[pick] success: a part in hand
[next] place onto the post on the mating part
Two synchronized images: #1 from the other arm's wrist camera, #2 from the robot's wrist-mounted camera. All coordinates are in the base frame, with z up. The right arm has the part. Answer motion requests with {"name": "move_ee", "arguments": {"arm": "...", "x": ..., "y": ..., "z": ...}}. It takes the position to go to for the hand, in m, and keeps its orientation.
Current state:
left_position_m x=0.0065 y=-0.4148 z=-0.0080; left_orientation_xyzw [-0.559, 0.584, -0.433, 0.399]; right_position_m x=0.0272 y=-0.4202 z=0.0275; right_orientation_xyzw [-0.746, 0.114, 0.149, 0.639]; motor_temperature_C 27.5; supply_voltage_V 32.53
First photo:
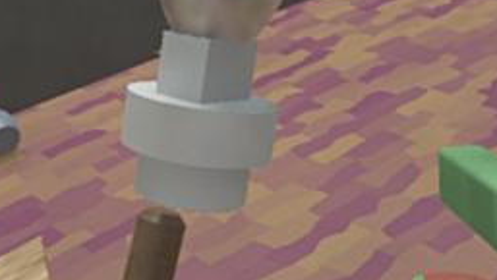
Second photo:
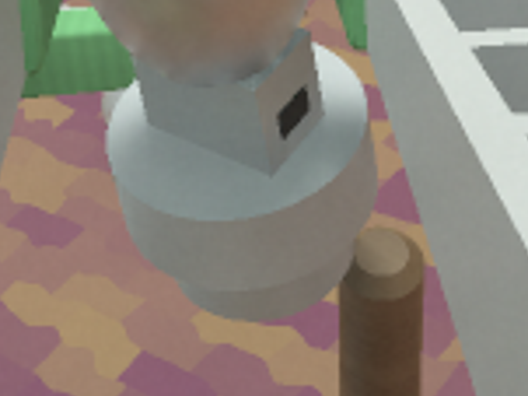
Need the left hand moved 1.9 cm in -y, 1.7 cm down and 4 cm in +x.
{"name": "move_ee", "arguments": {"arm": "left", "x": 0.0465, "y": -0.4338, "z": -0.0250}}
